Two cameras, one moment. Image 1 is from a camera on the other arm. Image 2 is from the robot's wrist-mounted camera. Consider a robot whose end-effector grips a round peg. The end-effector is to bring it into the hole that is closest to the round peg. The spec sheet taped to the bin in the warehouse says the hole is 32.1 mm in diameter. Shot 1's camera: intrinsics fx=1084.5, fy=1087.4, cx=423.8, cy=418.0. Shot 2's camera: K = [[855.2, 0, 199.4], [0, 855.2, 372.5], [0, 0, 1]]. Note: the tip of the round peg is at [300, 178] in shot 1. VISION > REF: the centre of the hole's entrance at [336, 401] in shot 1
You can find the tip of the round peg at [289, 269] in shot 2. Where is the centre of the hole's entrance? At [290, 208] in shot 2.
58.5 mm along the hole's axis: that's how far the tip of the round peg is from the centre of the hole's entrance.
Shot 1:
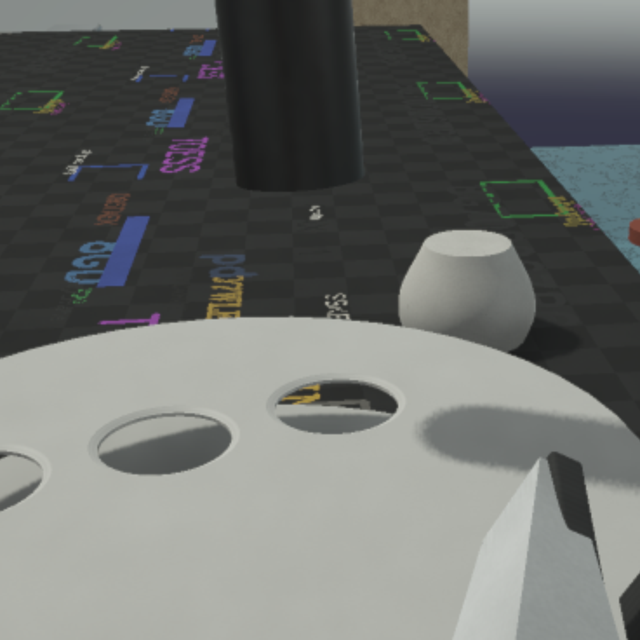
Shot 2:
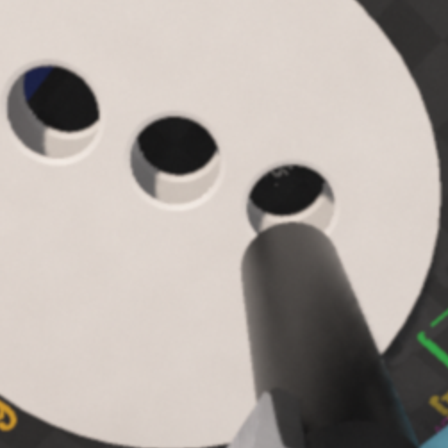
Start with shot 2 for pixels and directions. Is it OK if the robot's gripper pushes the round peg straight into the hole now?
Not yet. Swing the round peg's rear end 4.1 degrees farther from the camera, pivoting on its tip. Shift the round peg 4.0 mm right and 4.6 mm farther from the camera. Then slide it straight in.
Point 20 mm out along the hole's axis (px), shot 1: [333, 329]
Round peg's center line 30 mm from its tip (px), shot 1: [287, 42]
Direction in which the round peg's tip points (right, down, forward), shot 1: [0.05, 0.92, 0.40]
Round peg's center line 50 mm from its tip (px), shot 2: [309, 341]
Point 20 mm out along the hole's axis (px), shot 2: [295, 230]
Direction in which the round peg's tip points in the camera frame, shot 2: [0.00, -0.47, 0.88]
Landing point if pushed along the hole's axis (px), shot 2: [277, 198]
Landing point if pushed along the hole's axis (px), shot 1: [312, 404]
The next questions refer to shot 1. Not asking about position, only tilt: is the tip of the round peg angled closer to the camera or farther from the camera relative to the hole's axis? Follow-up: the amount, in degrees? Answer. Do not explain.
Closer, 3.8 degrees
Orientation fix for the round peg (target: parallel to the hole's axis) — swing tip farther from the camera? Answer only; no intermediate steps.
Yes
